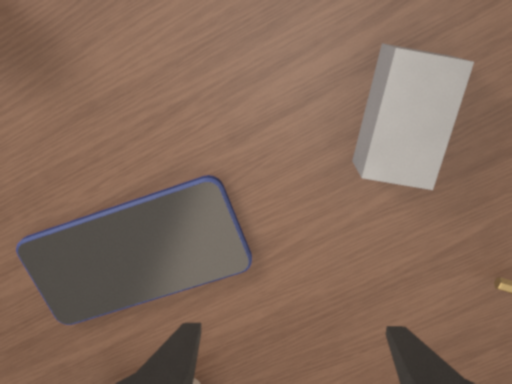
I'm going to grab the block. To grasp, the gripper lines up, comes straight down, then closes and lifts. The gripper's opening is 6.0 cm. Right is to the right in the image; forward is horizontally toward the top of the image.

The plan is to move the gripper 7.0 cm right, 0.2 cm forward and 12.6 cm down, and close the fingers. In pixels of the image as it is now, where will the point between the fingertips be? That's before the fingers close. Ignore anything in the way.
(406, 187)

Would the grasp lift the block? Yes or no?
No
